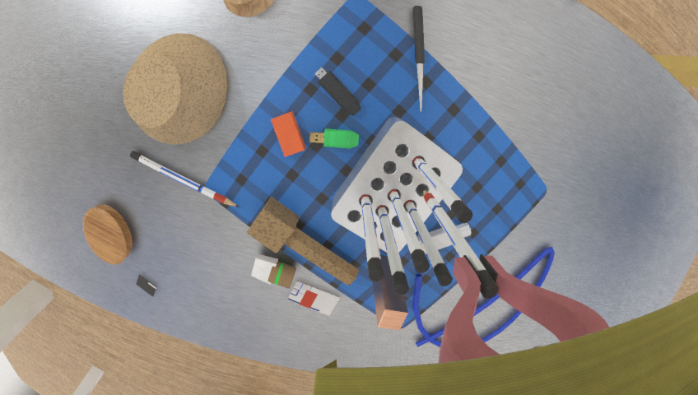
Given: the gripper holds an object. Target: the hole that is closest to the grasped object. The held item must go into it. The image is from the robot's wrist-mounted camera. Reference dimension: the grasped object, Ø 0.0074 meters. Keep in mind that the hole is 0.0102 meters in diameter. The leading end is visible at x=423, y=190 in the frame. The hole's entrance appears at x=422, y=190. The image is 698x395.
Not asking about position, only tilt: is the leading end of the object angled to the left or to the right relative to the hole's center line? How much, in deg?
0°
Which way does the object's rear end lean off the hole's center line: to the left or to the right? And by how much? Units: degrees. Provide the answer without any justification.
0°
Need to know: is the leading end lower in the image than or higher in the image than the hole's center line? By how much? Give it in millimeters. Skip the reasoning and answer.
1.2 mm higher
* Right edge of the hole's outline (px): x=428, y=190
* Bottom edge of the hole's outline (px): x=421, y=196
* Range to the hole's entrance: 24.6 cm
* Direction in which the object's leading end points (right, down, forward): [0.00, -0.34, 0.94]
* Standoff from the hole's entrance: 3.7 mm
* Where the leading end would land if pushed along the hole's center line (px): x=422, y=188
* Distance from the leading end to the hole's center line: 1.2 mm
